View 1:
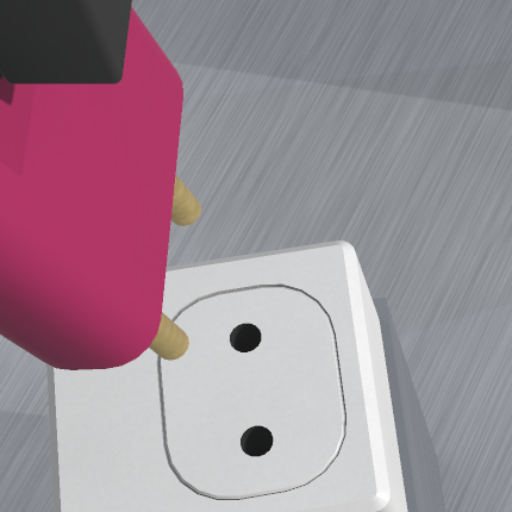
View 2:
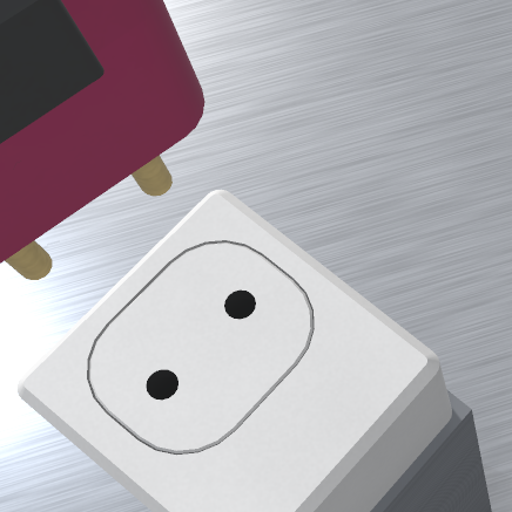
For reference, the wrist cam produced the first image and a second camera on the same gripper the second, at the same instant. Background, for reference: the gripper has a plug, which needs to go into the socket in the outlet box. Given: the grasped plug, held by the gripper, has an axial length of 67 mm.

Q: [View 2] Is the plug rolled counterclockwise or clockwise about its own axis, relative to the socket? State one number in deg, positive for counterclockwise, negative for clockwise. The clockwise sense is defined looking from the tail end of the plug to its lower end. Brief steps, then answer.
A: Across its lower end, its midline runs from [22, 275] to [169, 173]
Matched to the socket, that would run from [32, 285] to [159, 164]
So it's rolled about 10° clockwise
Answer: -10
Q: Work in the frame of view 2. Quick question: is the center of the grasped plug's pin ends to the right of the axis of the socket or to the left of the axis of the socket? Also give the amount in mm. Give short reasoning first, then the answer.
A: Lower end at [97, 223], socket at [201, 344]
Gap along the axis ≈ 43.8 mm
Pushed straight in, it lands at [196, 336]
Its miss has a component of 6.3 px left
Scale that way ≈ 5.83 px/mm
Offset = 6.3 / 5.83 = 1.1 mm
Answer: Left, 1.1 mm
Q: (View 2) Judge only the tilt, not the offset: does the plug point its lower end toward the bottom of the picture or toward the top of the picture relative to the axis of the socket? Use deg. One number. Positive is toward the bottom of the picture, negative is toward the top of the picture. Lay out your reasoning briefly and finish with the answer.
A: Lower end at [97, 223]
20 mm back along its center line: [42, 157]
If it were straight, that would be at [29, 146]
The difference has a component of 10.4 px toward the bottom of the picture
At about 7.77 px/mm, that's 10.4 / 7.77 = 1.3 mm
Its tail end leans asin(1.3 / 20) = 4° that way, so its lower end points toward the top of the picture
Answer: -4
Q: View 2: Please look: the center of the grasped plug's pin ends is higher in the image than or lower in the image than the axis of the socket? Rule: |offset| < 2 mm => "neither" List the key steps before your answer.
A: Lower end at [97, 223], socket at [201, 344]
Gap along the axis ≈ 43.8 mm
Pushed straight in, it lands at [196, 336]
Its miss has a component of 8.0 px toward the top of the picture
Scale that way ≈ 5.46 px/mm
Offset = 8.0 / 5.46 = 1.5 mm
Answer: neither
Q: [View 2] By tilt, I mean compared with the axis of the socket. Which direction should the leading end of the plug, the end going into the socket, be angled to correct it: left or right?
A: right
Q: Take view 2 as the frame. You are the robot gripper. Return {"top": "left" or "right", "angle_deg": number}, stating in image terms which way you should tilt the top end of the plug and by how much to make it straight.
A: {"top": "left", "angle_deg": 5}
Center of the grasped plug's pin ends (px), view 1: [180, 278]
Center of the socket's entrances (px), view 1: [251, 388]
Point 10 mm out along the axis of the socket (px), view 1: [235, 367]
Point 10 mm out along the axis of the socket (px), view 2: [183, 323]
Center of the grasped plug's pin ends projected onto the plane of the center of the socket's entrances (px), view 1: [261, 389]
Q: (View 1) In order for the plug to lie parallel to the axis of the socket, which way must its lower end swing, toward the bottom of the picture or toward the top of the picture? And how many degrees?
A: Down, 1°
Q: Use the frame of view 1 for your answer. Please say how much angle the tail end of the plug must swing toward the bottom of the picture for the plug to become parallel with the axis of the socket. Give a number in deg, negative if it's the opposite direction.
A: -1
